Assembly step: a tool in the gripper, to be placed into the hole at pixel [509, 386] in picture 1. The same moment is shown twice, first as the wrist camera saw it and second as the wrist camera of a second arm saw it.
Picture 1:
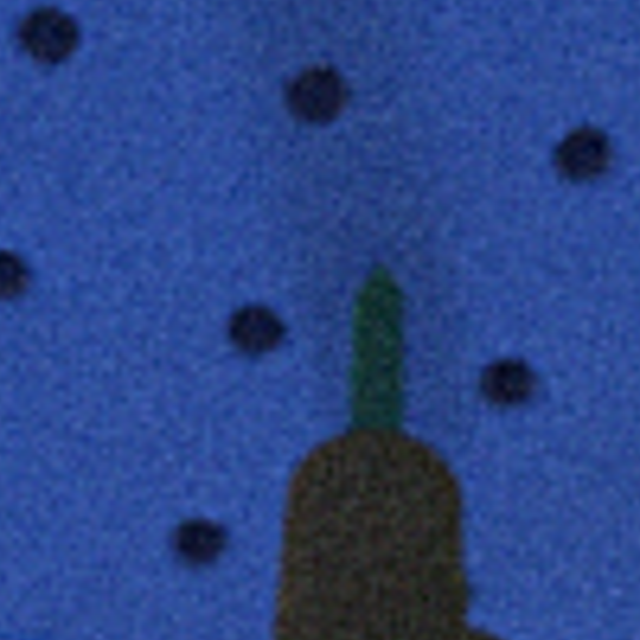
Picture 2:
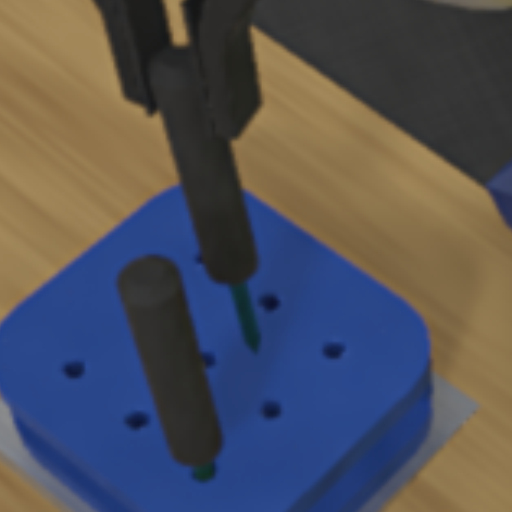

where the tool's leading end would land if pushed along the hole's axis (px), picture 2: [256, 354]
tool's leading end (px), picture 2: [256, 353]
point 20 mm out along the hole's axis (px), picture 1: [539, 578]
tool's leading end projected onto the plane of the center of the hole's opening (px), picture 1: [381, 264]
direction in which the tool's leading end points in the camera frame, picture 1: [0.06, -0.46, 0.89]

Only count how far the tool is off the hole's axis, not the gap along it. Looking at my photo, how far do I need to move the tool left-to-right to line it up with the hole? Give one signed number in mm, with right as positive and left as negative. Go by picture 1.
+6.9 mm

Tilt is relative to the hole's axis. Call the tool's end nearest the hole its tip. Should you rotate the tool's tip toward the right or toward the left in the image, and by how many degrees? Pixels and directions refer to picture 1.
Toward the left, 2°

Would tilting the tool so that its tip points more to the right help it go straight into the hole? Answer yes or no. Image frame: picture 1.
no
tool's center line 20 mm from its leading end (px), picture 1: [375, 445]
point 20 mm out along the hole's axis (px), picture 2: [258, 342]
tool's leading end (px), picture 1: [381, 265]

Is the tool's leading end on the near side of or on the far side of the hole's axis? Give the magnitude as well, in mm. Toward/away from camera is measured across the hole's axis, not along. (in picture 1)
9.3 mm to the near side

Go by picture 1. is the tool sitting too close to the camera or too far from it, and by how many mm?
too close to the camera, 9.3 mm
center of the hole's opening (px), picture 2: [271, 408]
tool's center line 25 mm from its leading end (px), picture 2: [232, 265]
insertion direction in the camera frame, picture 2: [-0.03, 0.58, 0.82]
